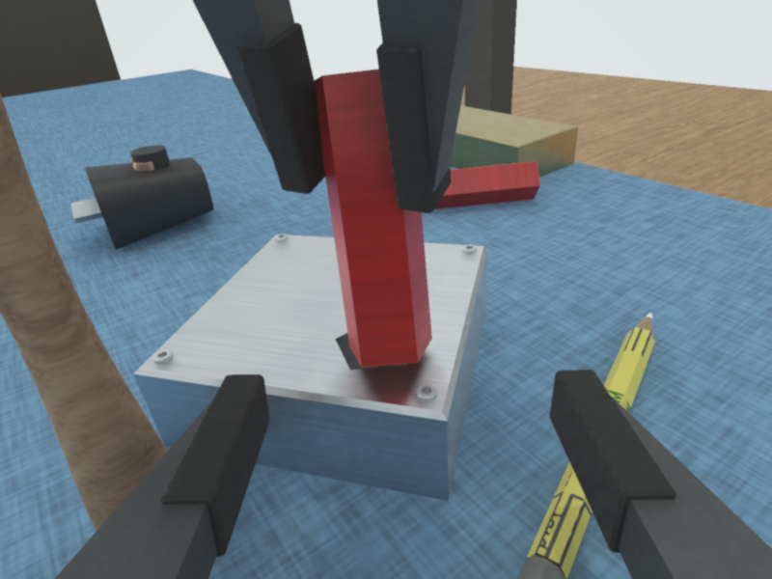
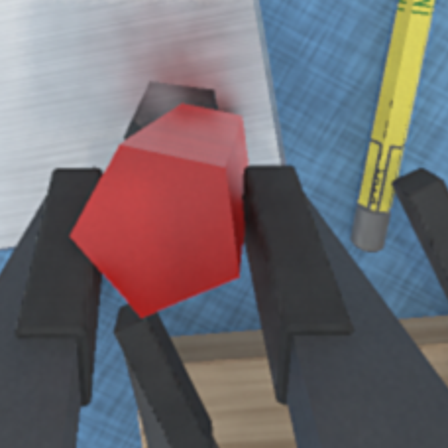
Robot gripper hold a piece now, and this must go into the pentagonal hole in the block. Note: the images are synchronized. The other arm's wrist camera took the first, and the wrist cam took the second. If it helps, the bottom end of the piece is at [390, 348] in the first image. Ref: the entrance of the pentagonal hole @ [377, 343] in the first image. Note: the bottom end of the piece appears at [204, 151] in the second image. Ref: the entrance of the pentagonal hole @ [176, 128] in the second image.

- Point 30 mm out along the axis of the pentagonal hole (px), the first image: [366, 237]
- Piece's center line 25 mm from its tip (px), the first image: [379, 248]
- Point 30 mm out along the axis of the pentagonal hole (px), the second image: [176, 181]
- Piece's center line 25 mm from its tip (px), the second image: [191, 172]
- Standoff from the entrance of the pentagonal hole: 0.31 cm
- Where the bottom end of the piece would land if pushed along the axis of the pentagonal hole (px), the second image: [203, 146]
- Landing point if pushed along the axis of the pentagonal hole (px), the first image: [391, 358]
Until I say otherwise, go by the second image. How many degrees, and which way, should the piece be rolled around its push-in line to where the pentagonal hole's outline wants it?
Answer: 3° counterclockwise.
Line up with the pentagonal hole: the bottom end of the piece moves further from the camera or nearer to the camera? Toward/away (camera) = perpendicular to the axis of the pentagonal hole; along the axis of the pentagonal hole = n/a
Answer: Nearer
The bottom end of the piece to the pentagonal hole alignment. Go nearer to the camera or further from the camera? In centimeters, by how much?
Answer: 0.43 cm nearer
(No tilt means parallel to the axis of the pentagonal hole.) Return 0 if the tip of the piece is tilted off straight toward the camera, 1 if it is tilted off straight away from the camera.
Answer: 1
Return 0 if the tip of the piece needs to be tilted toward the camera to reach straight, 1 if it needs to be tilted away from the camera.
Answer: 0
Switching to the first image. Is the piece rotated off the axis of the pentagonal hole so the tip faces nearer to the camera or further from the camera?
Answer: Nearer
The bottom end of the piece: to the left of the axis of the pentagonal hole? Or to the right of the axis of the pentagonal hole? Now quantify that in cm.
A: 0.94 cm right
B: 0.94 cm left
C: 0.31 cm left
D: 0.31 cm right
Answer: D
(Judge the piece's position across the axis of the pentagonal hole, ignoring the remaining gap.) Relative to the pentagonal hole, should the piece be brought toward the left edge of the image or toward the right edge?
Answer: It should be brought toward the left edge.
